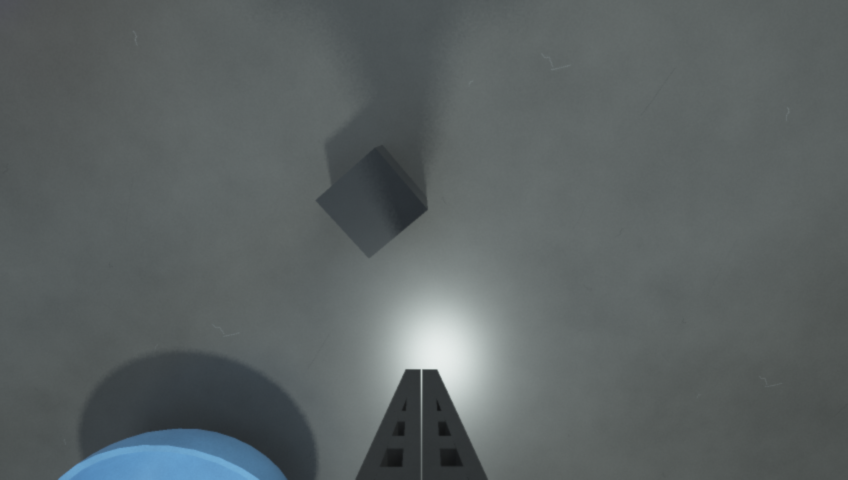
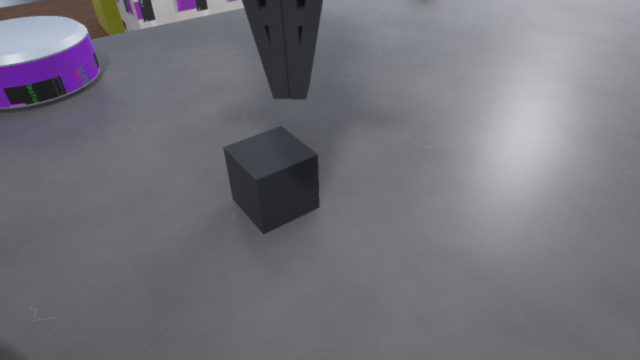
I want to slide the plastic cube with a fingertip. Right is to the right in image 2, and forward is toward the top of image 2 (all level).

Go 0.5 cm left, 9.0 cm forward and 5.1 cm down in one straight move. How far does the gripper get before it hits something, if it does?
All the way
